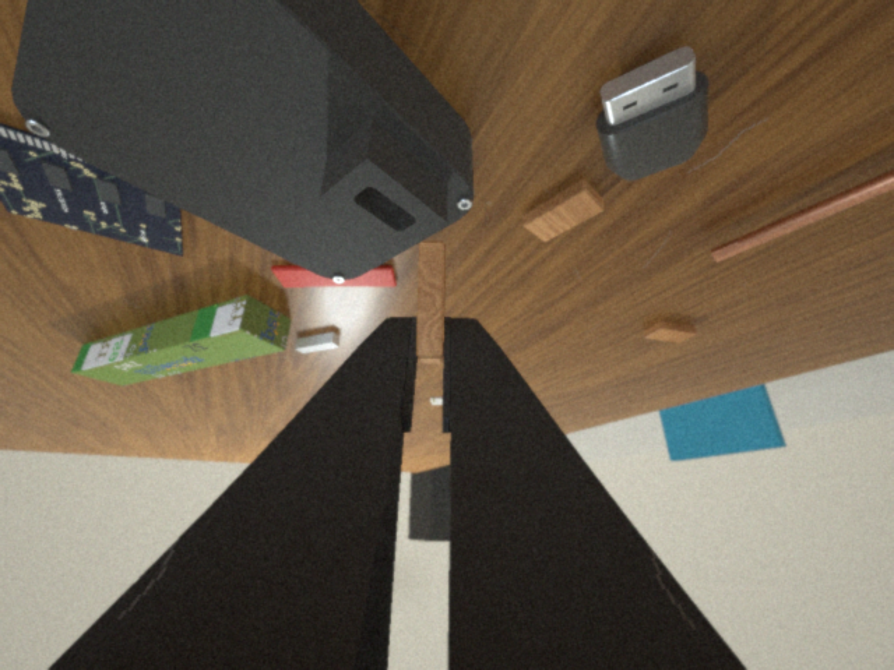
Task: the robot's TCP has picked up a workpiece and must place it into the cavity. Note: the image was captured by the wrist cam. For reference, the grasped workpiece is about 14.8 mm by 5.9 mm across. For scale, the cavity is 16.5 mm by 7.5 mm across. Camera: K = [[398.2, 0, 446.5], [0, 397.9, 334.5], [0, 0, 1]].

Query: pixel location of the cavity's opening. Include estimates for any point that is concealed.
[385, 210]

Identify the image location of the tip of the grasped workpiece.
[433, 251]

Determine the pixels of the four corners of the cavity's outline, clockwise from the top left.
[350, 199], [370, 184], [419, 220], [399, 233]

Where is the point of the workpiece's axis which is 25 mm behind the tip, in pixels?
[431, 354]

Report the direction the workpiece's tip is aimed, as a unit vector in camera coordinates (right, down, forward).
[0.02, -0.99, 0.15]

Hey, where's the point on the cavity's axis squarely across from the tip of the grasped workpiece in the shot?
[382, 251]

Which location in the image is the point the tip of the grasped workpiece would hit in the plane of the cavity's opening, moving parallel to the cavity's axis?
[434, 211]

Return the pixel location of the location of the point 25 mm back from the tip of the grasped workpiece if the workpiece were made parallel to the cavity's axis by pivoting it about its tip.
[431, 346]

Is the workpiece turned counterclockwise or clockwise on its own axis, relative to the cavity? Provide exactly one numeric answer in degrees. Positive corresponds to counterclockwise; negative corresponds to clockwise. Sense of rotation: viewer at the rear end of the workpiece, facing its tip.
-41

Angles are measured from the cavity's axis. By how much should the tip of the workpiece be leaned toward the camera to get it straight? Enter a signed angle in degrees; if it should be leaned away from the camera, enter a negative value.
-16°

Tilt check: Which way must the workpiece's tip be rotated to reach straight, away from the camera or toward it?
The tip must be rotated 16° away from the camera.

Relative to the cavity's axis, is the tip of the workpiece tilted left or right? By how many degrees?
left, 1°
